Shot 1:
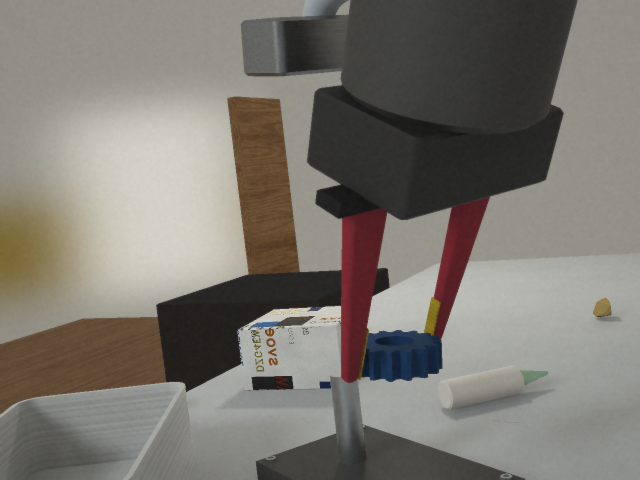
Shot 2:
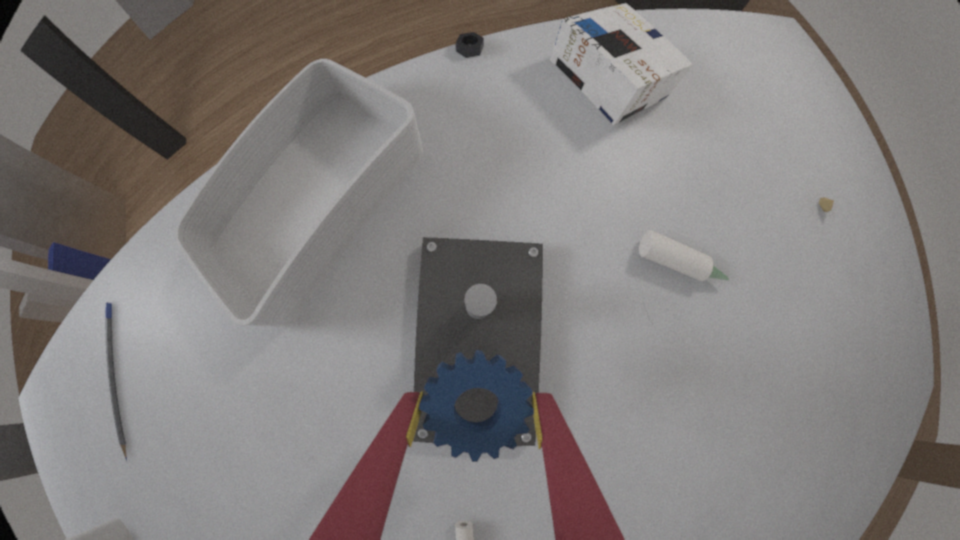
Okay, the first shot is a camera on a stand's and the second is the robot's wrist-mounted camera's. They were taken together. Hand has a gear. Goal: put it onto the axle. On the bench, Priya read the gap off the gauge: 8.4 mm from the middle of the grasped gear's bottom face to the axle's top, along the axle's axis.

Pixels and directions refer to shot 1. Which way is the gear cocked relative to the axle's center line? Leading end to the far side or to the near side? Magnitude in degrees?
far side, 1 deg
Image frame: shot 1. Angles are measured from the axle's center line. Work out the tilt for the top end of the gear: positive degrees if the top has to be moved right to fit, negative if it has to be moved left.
-4°
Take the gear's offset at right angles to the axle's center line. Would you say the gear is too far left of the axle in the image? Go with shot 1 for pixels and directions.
No
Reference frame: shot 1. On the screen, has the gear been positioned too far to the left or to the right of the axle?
It has been positioned too far to the right.
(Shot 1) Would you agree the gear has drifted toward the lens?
Yes
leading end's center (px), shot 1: x=395, y=368
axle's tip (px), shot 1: x=343, y=373
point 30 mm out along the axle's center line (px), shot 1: x=336, y=310
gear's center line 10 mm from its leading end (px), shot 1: x=394, y=345
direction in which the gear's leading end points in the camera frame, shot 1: [0.05, 0.99, 0.11]
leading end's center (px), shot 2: x=476, y=401
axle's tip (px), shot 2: x=480, y=299
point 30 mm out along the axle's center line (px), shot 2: x=483, y=291
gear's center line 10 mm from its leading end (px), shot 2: x=477, y=409
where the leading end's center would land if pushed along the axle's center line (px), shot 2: x=475, y=397
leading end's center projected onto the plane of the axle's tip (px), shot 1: x=397, y=387
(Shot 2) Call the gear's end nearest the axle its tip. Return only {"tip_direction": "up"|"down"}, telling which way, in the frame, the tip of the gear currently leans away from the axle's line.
{"tip_direction": "up"}
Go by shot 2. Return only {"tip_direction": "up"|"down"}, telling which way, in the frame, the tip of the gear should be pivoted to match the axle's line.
{"tip_direction": "down"}
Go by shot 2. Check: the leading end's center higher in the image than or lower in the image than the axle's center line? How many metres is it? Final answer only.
lower, 0.0396 m
